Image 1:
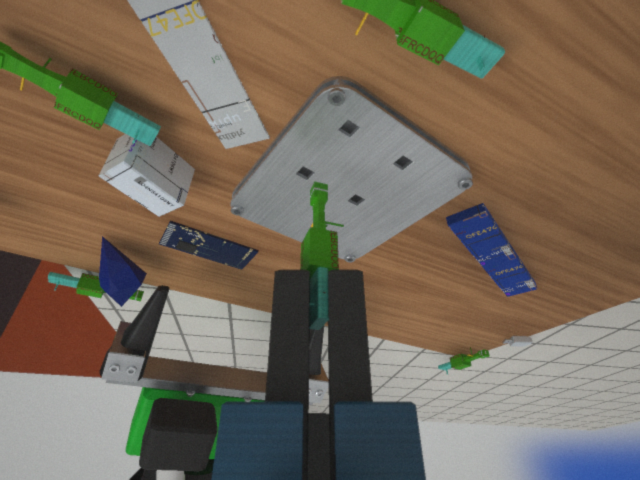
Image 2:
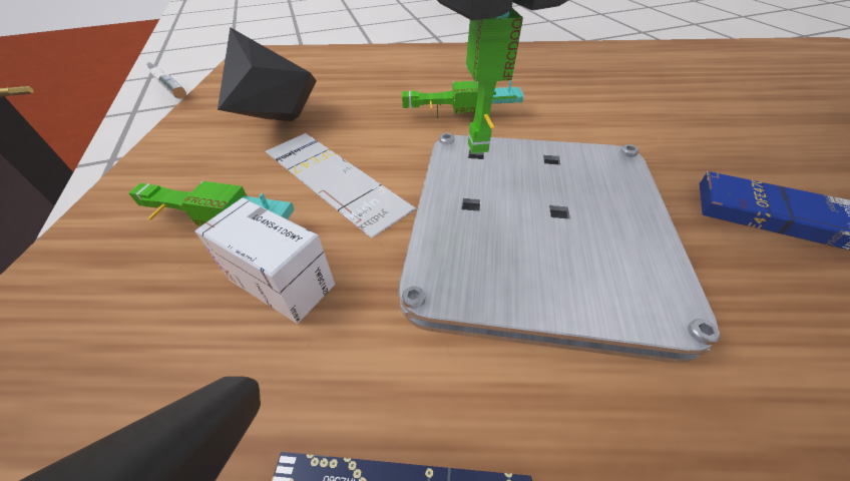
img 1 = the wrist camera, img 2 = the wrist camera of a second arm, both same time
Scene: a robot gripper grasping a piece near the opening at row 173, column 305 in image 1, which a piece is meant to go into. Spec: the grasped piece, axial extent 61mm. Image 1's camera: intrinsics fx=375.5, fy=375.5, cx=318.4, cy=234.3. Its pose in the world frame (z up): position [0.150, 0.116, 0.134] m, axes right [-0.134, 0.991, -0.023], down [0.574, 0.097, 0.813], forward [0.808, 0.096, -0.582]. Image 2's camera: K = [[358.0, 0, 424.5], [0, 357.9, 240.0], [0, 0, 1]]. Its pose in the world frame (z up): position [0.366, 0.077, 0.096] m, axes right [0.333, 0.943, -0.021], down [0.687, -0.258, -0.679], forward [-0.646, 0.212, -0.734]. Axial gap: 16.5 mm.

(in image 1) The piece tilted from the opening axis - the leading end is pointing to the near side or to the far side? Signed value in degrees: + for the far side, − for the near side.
-0.8
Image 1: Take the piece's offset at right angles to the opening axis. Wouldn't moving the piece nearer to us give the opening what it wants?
No
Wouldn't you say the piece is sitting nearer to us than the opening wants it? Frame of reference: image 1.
Yes
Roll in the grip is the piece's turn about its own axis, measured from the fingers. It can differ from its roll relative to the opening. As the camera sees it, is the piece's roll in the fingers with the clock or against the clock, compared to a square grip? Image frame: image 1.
with the clock
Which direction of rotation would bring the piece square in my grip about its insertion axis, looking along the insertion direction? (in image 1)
Counterclockwise
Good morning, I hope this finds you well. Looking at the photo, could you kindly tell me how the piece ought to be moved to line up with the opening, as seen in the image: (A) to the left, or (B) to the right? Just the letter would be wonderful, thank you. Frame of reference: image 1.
A
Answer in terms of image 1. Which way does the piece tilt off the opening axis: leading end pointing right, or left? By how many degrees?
1.4° left
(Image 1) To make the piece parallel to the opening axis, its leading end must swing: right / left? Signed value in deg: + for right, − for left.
+1.4
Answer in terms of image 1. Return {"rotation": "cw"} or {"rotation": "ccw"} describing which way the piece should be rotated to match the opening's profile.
{"rotation": "cw"}
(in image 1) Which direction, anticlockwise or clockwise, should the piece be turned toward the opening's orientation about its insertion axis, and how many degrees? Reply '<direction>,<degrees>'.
clockwise,17.8
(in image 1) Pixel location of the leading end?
[318, 187]
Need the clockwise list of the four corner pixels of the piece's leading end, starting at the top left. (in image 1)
[314, 181], [327, 184], [323, 193], [310, 190]
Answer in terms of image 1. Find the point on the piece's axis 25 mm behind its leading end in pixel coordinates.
[318, 235]
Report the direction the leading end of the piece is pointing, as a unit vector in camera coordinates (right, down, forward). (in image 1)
[0.00, -0.82, 0.57]
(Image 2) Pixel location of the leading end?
[477, 148]
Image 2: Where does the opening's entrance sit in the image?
[471, 204]
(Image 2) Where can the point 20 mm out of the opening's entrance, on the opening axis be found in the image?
[475, 158]
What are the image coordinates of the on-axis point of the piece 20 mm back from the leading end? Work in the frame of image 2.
[485, 93]
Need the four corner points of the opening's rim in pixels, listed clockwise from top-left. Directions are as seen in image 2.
[463, 197], [480, 199], [479, 210], [461, 209]
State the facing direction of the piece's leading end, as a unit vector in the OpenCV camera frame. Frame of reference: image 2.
[-0.01, 0.68, 0.74]
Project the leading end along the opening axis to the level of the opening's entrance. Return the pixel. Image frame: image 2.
[474, 185]
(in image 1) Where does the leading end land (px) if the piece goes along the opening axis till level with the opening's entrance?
[319, 160]
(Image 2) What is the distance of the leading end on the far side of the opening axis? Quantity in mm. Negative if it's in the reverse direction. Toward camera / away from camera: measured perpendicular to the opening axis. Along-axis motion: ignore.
+11.1
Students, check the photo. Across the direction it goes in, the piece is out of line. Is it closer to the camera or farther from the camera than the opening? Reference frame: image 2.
Farther
